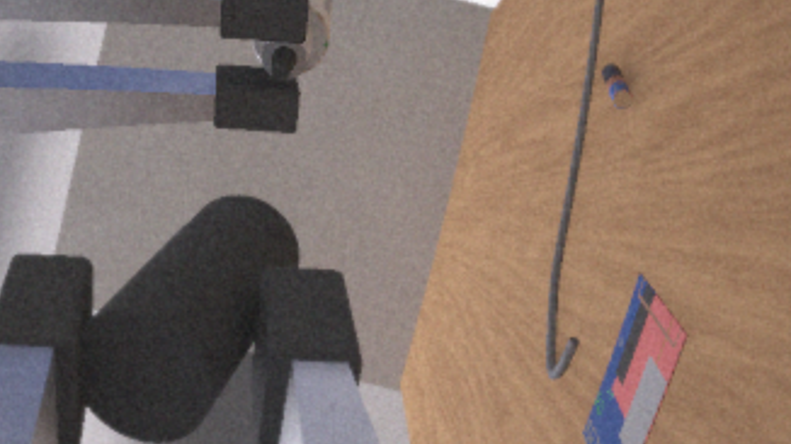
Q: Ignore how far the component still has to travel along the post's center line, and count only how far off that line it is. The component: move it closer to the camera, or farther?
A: Closer
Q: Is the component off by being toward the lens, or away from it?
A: Away from the lens, 5.1 mm.
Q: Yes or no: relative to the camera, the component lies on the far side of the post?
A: Yes
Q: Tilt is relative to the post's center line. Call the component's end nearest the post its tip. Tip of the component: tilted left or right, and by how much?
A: Right by 11.6°
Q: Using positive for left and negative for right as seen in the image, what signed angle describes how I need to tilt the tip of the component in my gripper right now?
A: 11.6°
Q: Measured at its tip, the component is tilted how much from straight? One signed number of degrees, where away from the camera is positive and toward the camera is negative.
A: +1.5°
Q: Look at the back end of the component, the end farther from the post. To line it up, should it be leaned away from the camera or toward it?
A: Away
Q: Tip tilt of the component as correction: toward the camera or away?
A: As correction, the tip should be tilted 1.5° toward the camera.
